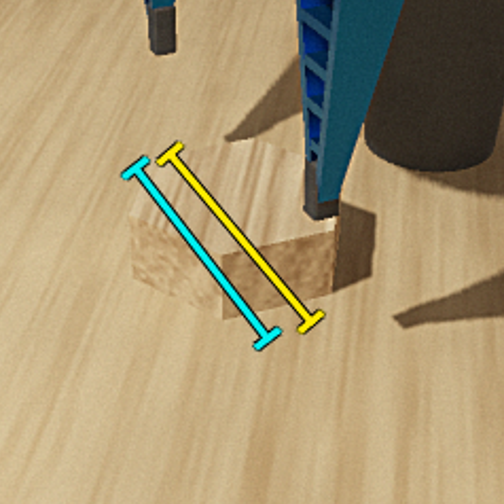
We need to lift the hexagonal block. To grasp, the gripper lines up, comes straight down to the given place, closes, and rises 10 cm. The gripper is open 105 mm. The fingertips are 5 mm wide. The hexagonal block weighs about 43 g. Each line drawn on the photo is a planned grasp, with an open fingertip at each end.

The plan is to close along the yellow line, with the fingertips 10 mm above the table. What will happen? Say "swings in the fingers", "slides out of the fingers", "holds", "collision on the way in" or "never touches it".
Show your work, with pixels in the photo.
Open fingertips: [169, 153] and [311, 321]
Way in: clear.
The fingers overlap it by 13 mm from their tips.
Width at the pads: 60 mm
Once gripped, the pads press on it head-on.
Weight: about 43 g
Center of mass: [238, 223], 2 mm horizontally from the middle of where it's gripped
The pads can hold that.
Answer: holds
